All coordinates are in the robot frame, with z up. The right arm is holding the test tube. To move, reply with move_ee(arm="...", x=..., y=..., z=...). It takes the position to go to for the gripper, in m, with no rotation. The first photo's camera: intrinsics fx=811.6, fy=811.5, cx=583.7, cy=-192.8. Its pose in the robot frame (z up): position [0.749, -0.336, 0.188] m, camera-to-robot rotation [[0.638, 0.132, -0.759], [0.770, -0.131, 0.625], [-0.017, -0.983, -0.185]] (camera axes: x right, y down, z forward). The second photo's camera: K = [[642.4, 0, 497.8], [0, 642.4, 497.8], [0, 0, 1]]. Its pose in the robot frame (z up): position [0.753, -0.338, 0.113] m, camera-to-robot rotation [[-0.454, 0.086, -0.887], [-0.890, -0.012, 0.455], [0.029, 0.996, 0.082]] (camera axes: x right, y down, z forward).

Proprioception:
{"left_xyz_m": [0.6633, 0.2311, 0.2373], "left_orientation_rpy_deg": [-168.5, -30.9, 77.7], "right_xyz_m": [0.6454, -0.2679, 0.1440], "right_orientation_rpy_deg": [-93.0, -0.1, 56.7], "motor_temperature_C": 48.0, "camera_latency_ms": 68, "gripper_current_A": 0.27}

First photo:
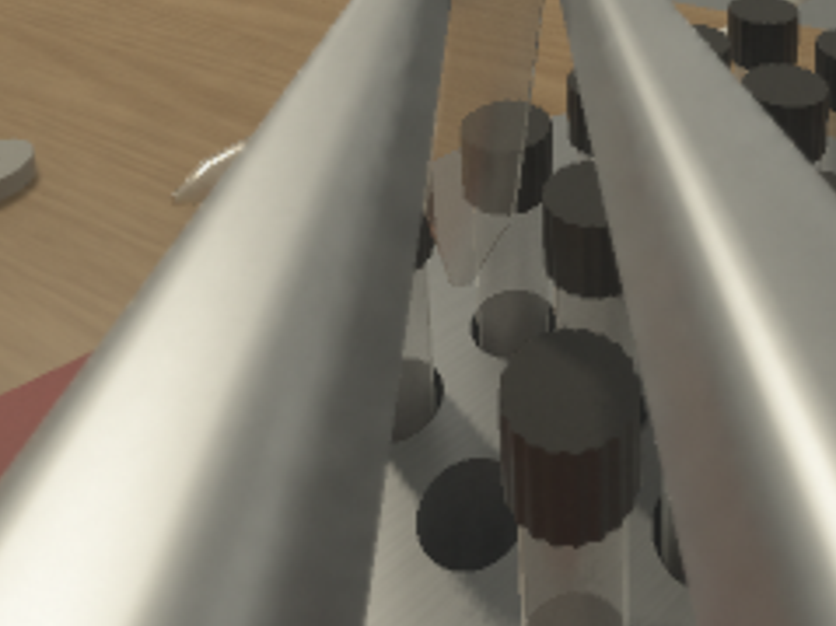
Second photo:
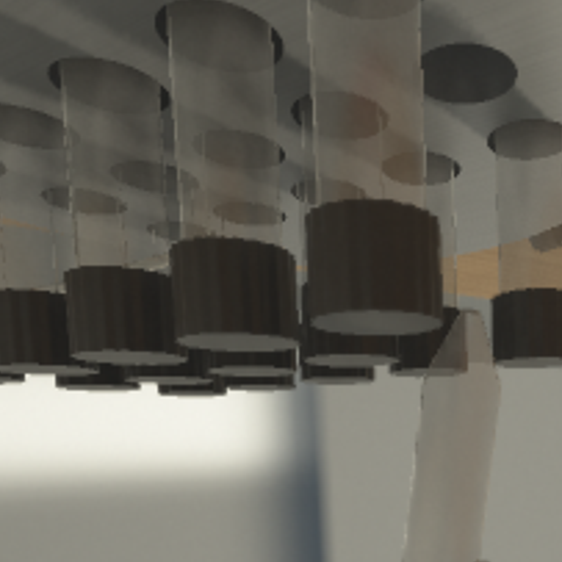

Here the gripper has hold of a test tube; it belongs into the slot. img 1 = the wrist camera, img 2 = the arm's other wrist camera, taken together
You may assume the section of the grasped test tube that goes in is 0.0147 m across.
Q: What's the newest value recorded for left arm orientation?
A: [-168.5, -30.9, 77.7]

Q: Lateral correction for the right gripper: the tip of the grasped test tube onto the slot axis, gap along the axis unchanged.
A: move_ee(arm="right", x=0.6510, y=-0.2711, z=0.1440)
